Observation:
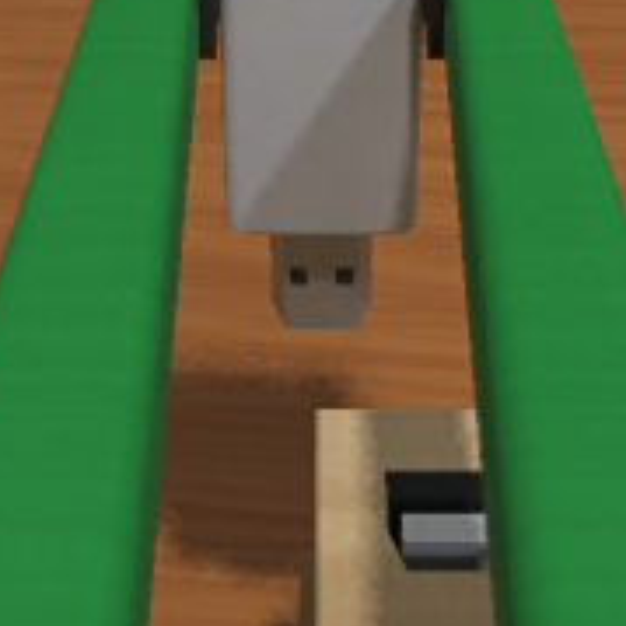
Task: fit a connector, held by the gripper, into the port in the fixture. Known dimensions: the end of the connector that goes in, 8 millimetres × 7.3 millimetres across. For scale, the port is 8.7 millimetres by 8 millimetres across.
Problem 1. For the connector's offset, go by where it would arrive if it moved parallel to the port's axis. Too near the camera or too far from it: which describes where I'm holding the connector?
Too far from it.
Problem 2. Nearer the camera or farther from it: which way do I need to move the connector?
Nearer the camera.
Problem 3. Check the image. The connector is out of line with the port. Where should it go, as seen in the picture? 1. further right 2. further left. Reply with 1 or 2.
1
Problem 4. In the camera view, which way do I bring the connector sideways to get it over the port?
To the right
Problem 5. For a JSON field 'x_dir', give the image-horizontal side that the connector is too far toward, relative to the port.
left
